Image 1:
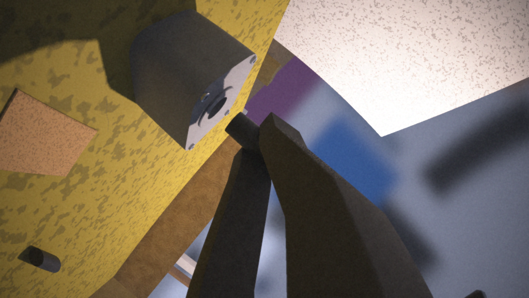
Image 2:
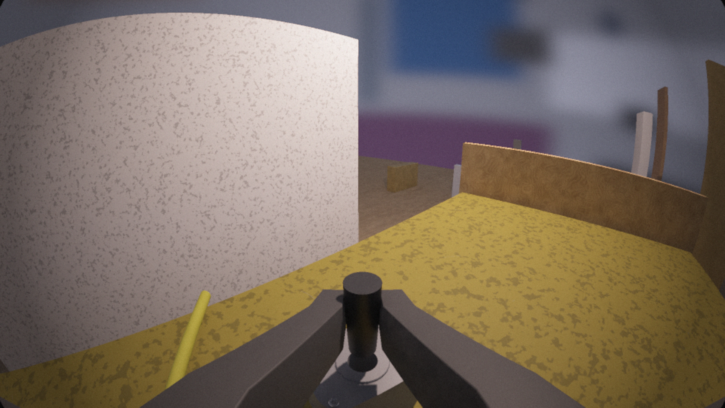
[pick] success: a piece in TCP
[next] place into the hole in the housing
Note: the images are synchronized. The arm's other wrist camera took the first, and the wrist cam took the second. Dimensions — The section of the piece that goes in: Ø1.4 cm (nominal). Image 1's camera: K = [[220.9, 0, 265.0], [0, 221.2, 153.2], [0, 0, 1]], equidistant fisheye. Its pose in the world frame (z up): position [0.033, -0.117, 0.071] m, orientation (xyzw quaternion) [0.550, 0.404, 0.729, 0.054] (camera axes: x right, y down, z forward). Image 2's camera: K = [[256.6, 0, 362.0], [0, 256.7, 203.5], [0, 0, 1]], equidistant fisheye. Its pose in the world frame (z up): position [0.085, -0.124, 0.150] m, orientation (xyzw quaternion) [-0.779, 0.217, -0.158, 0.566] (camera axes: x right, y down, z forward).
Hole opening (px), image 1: (217, 108)
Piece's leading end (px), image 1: (232, 121)
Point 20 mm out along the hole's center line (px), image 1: (246, 133)
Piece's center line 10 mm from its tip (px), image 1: (247, 134)
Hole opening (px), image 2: (362, 360)
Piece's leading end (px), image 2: (362, 347)
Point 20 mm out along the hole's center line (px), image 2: (362, 333)
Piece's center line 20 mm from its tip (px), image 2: (362, 316)
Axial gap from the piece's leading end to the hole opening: 11 mm
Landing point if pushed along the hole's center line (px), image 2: (362, 360)
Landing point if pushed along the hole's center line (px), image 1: (217, 108)
